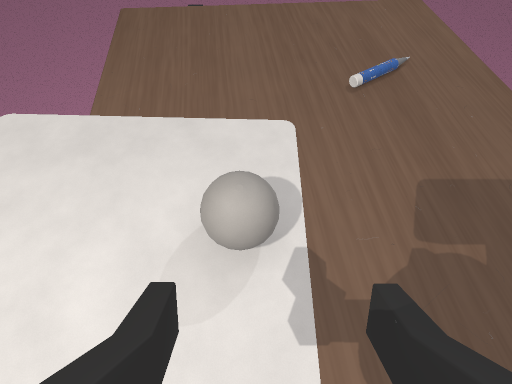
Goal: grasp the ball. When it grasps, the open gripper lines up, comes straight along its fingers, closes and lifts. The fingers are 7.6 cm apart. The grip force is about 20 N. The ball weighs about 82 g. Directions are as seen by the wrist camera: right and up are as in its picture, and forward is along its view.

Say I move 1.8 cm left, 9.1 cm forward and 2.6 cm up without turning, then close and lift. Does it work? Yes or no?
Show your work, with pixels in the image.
Open fingertips: [187, 219] and [293, 220]
Their height above the table: 5.3 cm
Way in: clear.
The fingers overlap it by 0.3 cm from their tips.
They meet a corner or a slope.
That's too steep for friction to hold.
Answer: No
